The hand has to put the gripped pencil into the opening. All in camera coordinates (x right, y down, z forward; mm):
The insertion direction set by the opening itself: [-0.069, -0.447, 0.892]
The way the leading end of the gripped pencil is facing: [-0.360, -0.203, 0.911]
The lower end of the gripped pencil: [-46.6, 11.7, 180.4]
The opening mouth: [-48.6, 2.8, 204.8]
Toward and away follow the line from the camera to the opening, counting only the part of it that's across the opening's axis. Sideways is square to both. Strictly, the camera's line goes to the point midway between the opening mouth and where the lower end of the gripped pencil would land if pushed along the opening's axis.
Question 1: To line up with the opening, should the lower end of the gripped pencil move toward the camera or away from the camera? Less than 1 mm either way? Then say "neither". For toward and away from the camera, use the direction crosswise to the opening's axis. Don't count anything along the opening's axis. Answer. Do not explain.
Away

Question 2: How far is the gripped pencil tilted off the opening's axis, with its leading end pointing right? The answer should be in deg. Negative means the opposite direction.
-11

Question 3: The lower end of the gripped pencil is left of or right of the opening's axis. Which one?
Left

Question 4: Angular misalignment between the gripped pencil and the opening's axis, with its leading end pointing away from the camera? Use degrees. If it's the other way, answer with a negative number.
19
